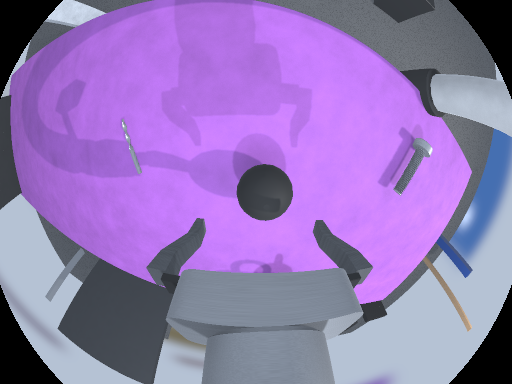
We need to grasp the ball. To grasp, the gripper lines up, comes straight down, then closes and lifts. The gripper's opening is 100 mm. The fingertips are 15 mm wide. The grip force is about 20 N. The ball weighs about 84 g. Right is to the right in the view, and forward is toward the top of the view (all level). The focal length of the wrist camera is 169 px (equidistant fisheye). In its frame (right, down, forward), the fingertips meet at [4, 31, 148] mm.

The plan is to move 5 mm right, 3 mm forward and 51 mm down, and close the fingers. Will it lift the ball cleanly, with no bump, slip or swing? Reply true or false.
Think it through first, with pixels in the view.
Open fingertips: [219, 195] and [305, 197]
Their height above the table: 36 mm
Way in: clear.
The fingers overlap it by 28 mm from their tips.
Width at the pads: 63 mm
Once gripped, the pads press on it about 10° from head-on.
Weight: about 84 g
Center of mass: [264, 192], 4 mm horizontally from the middle of where it's gripped
The pads can hold that.
Answer: true

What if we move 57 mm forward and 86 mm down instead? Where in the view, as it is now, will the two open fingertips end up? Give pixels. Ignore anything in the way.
[217, 143] and [298, 145]

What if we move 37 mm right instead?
[245, 225] and [347, 223]
